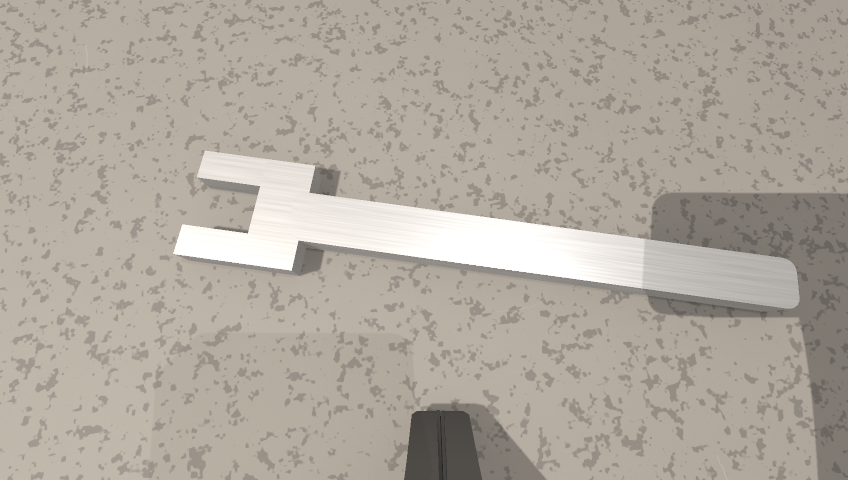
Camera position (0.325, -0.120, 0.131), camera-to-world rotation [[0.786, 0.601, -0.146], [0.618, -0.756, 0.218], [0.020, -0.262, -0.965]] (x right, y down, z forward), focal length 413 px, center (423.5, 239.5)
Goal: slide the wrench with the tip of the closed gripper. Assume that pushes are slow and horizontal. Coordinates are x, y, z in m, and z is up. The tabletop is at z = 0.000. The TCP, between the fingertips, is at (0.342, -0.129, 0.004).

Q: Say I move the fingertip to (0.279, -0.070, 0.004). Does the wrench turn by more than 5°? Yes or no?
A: Yes
